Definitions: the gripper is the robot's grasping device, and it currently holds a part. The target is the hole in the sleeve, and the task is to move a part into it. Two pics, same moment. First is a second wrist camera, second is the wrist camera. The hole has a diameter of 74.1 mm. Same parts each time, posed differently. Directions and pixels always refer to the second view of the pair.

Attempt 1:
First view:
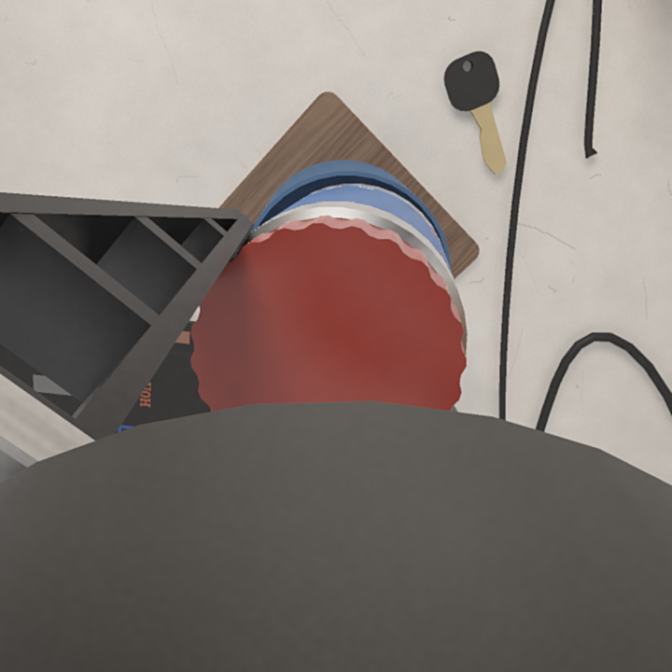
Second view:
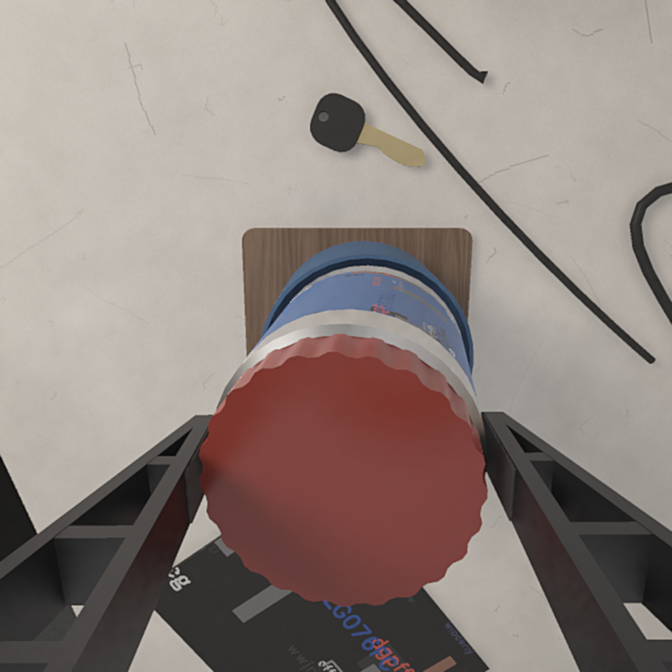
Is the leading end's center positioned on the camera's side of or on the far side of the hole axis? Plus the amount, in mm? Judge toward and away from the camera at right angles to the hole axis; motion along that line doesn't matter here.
2.9 mm to the camera's side
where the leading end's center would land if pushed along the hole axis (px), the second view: (366, 354)
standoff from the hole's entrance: 5.0 mm

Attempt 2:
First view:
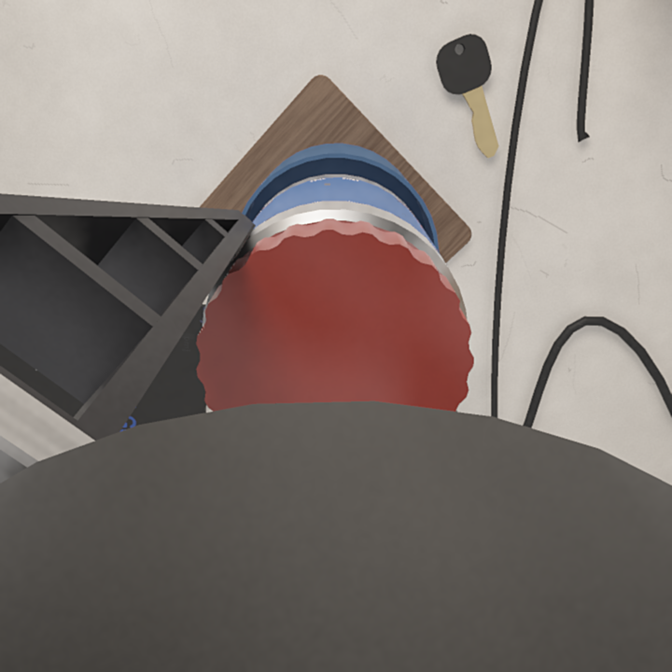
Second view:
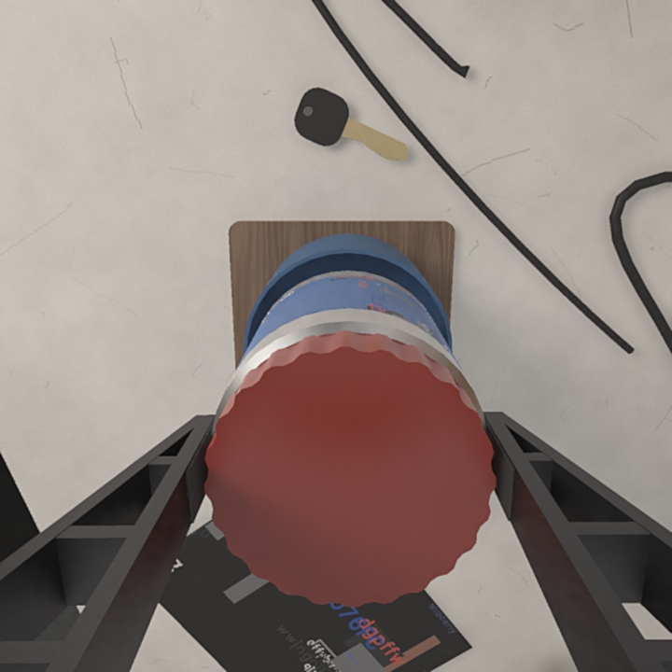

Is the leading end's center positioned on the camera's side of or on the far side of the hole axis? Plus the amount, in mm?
0.0 mm
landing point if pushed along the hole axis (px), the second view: (347, 353)
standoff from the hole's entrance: 10.8 mm

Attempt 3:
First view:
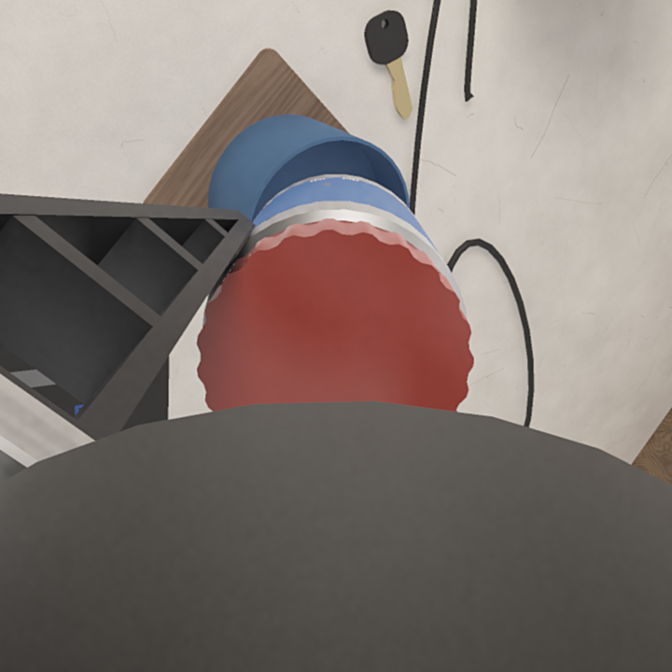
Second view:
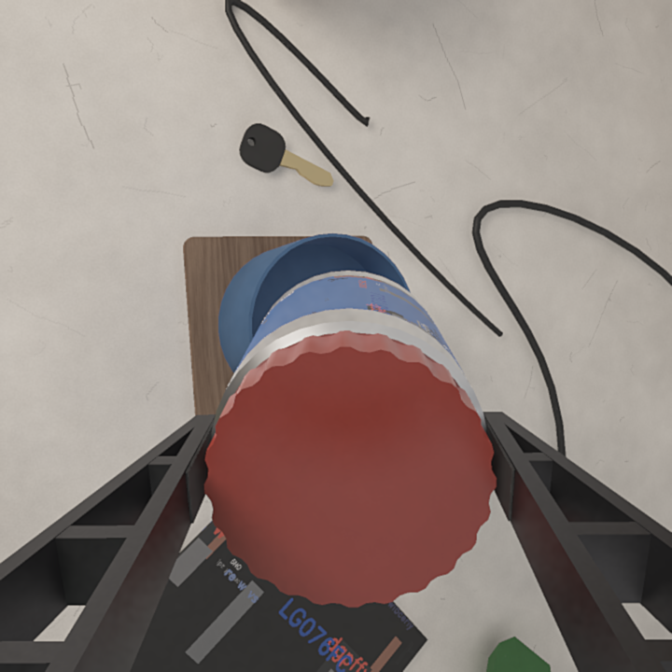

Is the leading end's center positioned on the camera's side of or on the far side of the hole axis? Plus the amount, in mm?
12.3 mm to the camera's side
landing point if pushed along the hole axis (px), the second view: (307, 357)
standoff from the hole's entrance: 36.7 mm

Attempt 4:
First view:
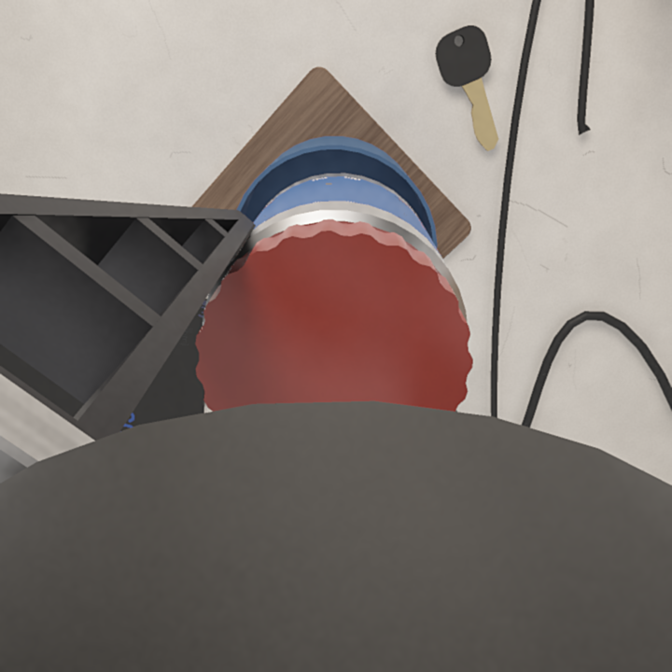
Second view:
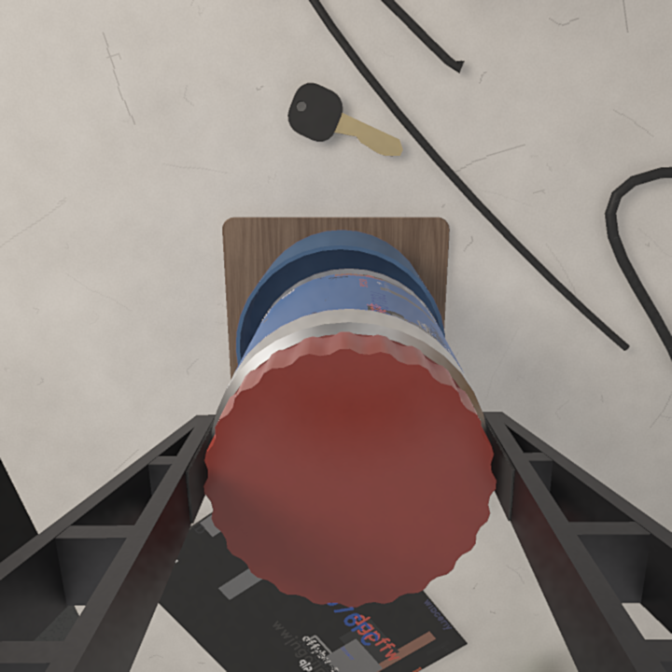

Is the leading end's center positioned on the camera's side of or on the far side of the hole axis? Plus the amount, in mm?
0.4 mm to the far side
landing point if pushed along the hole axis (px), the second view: (348, 351)
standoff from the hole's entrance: 10.4 mm
